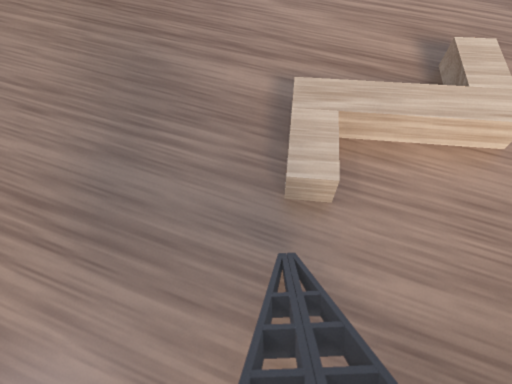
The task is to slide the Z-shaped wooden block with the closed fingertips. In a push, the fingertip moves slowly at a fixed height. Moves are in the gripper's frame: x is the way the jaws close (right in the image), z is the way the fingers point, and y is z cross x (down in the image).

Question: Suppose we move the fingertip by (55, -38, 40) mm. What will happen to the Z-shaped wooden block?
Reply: It slides along with almost no turn.

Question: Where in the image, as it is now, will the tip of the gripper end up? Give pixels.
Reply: (391, 142)
